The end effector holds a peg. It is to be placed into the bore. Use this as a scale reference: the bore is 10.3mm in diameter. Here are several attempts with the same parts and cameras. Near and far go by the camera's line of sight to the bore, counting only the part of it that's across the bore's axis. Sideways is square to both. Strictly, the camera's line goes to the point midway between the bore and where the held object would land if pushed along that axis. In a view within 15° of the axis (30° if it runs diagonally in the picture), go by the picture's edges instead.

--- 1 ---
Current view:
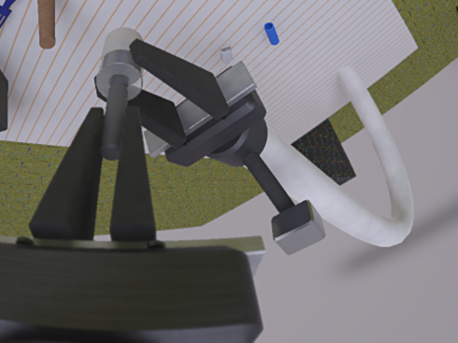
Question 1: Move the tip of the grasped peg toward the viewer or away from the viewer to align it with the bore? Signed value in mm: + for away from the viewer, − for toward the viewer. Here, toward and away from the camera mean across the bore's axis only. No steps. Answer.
0
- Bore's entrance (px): [119, 83]
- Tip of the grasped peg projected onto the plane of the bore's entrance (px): [119, 83]

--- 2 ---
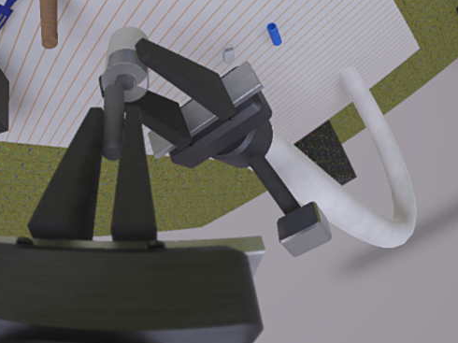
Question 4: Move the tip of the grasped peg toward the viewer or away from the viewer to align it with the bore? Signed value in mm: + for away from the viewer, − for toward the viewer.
-3
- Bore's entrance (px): [125, 83]
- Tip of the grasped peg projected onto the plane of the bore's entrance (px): [114, 86]

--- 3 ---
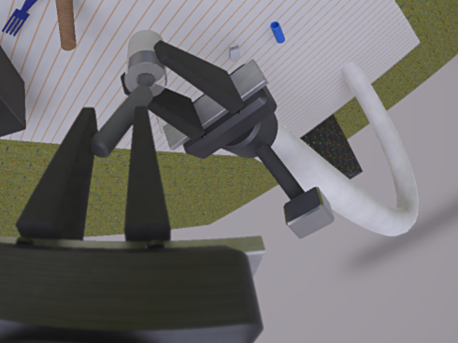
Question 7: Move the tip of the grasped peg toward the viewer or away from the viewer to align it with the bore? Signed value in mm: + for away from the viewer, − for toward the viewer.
10
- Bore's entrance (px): [145, 80]
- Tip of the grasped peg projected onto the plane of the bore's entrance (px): [145, 66]

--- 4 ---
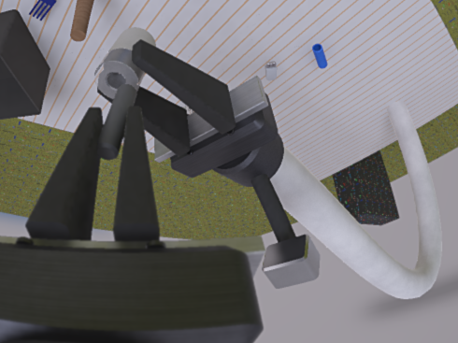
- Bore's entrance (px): [115, 81]
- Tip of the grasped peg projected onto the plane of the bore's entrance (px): [131, 83]

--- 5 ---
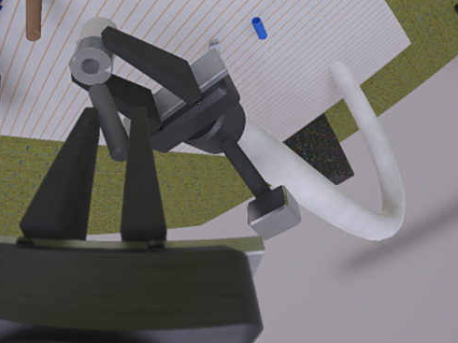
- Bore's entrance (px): [90, 67]
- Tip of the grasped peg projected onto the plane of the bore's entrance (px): [102, 67]

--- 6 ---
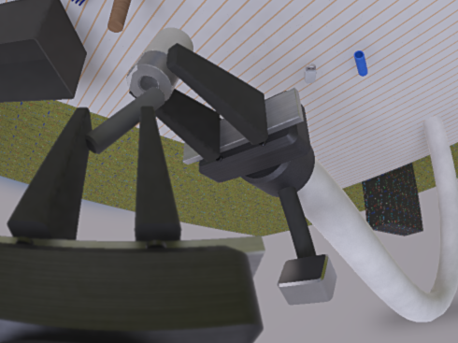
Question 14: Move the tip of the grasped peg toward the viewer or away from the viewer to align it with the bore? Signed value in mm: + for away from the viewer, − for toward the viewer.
4
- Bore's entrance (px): [148, 85]
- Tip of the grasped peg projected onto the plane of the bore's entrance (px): [162, 87]

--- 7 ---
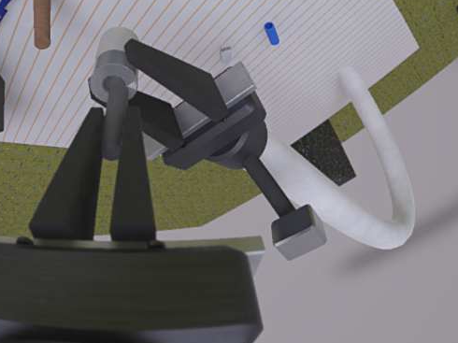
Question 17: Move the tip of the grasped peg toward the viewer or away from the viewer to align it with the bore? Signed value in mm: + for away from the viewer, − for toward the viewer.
-2
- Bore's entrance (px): [113, 84]
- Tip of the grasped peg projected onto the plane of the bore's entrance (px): [119, 89]

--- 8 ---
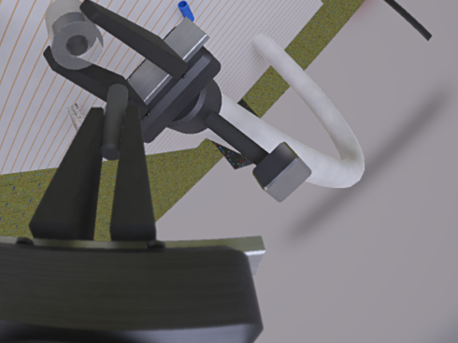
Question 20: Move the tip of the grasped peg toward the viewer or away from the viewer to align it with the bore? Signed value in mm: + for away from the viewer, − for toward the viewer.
-30
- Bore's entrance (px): [77, 46]
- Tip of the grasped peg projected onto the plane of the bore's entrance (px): [116, 87]
